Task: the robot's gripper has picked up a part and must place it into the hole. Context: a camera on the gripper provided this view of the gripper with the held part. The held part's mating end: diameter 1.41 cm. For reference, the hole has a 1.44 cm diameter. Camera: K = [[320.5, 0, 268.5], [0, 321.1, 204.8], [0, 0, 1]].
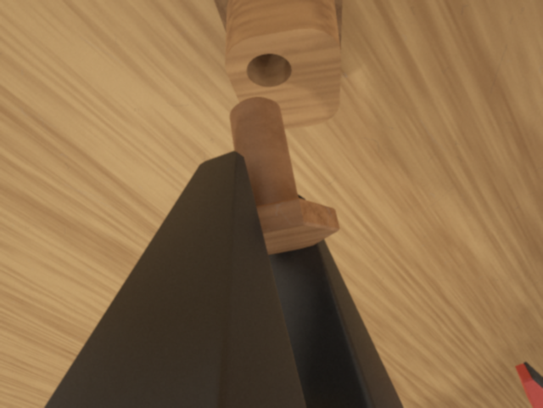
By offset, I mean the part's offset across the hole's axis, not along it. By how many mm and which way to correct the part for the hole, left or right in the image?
4.4 mm right
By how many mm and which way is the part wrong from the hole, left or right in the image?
4.4 mm left
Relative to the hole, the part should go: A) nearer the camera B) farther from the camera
B
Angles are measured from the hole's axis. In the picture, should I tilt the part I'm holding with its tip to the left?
No
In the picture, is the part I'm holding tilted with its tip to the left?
Yes
